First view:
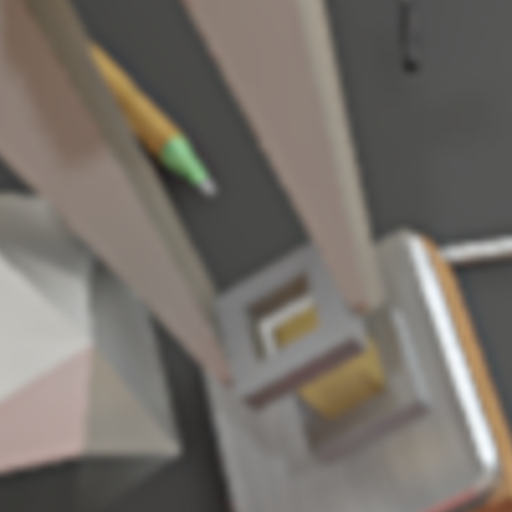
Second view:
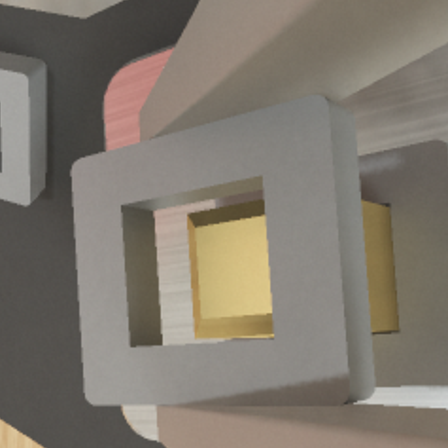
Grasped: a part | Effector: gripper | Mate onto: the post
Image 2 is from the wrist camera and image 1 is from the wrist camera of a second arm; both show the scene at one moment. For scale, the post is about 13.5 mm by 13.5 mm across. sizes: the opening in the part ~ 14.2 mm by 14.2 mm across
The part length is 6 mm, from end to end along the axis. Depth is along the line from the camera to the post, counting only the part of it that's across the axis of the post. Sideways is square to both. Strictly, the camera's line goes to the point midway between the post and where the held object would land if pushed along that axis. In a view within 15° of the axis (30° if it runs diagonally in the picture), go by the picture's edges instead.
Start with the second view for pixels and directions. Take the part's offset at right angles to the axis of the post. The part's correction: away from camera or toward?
Toward the camera.
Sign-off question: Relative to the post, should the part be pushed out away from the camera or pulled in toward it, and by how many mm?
In toward the camera, 1.0 mm
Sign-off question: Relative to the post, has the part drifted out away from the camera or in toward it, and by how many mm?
Out away from the camera, 1.0 mm
